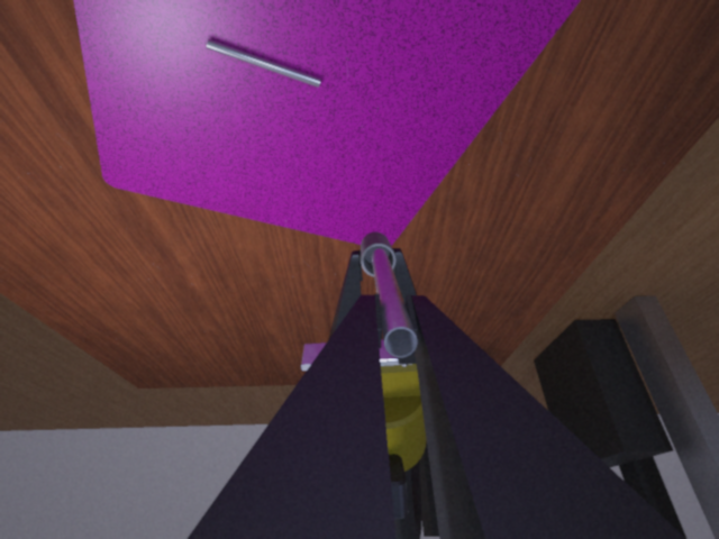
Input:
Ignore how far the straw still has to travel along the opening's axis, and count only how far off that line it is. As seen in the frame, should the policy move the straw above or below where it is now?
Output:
Below
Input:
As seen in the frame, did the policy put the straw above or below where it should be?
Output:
Above
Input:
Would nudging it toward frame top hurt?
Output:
Yes
